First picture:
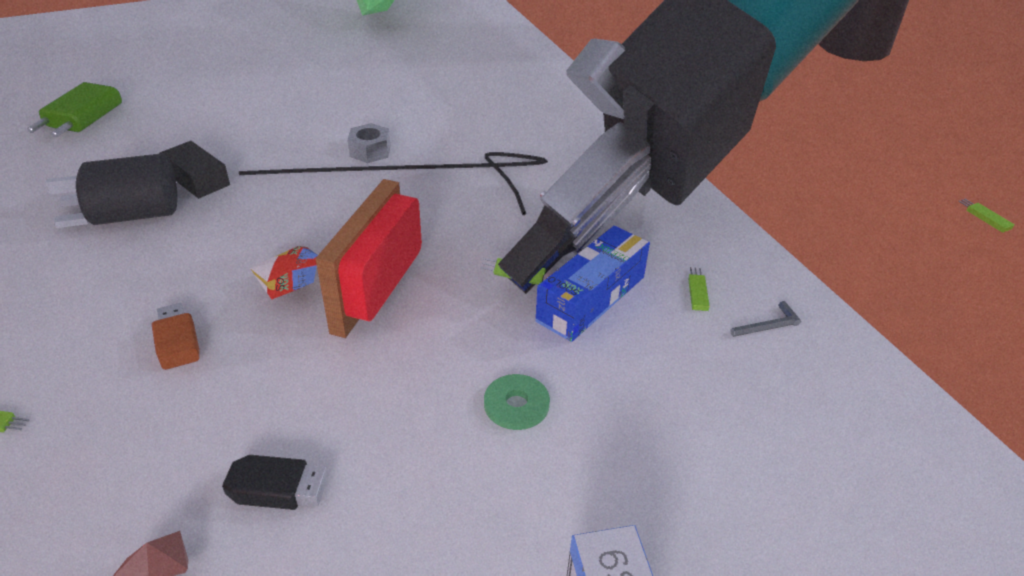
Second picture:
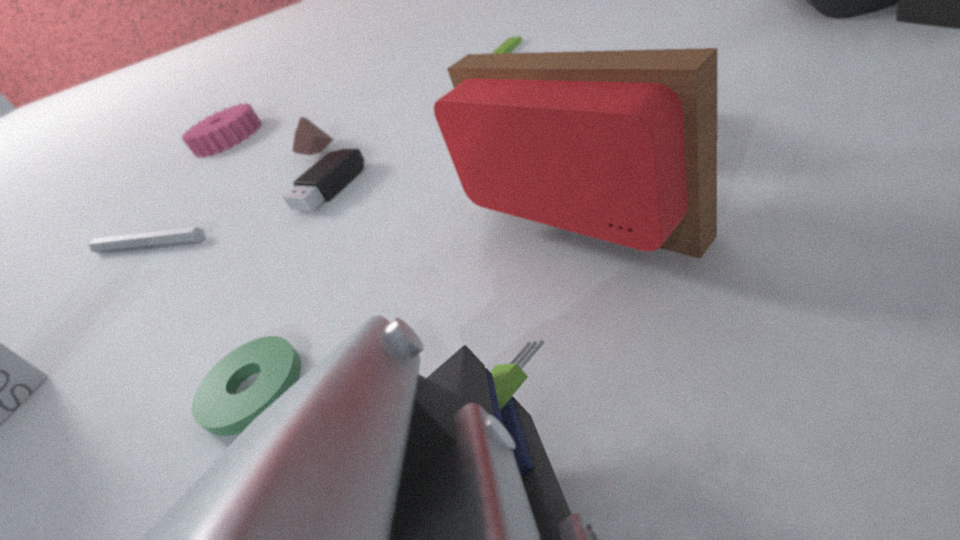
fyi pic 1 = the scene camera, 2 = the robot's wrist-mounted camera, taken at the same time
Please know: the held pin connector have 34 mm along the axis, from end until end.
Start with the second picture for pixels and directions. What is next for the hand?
Turn the held pin connector 35 degrees clockwise, as seen from its back end. Shift the held pin connector 2 mm left and 2 mm away from the camera. Then guide it straight in.
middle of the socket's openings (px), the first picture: [414, 251]
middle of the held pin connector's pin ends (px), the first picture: [481, 262]
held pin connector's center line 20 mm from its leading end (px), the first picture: [517, 271]
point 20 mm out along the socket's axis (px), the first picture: [448, 259]
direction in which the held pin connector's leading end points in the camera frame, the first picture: [-0.95, -0.22, 0.23]
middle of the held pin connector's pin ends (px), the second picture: [536, 342]
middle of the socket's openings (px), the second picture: [620, 228]
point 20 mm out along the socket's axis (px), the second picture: [573, 281]
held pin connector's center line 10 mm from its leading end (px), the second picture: [505, 378]
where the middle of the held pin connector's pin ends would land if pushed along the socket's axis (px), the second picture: [631, 230]
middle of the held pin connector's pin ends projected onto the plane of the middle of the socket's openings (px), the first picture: [416, 248]
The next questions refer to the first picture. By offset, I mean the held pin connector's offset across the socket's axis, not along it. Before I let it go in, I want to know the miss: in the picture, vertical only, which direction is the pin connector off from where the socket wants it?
Up
